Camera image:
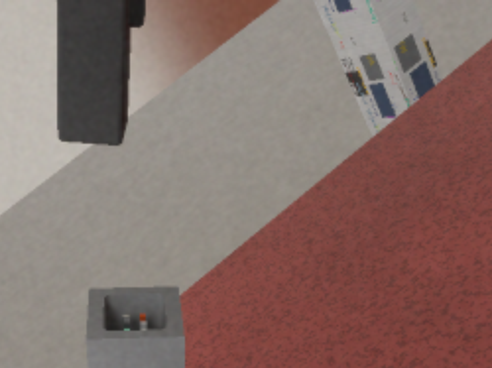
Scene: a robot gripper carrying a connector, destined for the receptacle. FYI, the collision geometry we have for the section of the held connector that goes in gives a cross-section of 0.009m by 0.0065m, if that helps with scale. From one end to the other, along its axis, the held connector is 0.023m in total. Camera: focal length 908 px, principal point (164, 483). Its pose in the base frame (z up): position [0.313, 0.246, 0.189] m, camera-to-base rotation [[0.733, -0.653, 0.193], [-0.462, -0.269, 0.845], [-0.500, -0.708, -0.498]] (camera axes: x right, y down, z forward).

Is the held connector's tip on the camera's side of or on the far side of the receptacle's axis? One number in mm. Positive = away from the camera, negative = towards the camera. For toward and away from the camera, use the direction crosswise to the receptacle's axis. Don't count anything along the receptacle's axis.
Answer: -0.9

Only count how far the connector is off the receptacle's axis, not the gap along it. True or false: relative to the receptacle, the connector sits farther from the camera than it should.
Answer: False

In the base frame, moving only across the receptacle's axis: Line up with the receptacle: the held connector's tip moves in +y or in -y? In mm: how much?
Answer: 0.7 mm -y

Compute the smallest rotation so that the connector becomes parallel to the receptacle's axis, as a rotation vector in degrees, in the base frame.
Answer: [-2, -3, 0]

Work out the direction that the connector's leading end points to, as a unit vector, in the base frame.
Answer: [-0.46, 0.31, -0.83]

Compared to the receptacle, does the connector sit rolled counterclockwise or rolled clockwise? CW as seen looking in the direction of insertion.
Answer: clockwise

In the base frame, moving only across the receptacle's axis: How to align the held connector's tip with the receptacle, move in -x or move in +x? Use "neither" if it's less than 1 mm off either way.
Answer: +x

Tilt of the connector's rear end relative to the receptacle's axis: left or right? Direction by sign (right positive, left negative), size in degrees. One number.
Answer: 4

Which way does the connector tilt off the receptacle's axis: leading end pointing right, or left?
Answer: left

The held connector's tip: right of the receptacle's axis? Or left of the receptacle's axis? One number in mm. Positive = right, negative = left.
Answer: -3.6

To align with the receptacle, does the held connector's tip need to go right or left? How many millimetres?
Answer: 3.6 mm right
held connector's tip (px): (93, 132)
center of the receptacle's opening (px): (134, 311)
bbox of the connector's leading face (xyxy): [56, 118, 128, 147]
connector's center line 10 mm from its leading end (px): (95, 25)
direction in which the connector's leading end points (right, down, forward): [-0.06, 0.80, 0.59]
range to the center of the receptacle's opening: 10.9 cm
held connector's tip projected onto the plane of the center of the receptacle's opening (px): (103, 315)
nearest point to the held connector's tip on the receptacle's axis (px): (128, 128)
